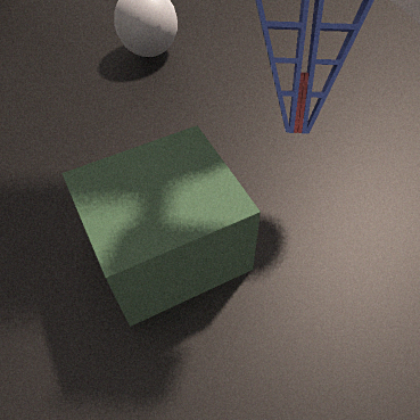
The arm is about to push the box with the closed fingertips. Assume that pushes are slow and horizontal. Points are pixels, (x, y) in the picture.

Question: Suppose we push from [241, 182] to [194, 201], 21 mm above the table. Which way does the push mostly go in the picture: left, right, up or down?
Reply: left

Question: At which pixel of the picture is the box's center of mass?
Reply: [164, 224]

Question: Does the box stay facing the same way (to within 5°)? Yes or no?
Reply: No
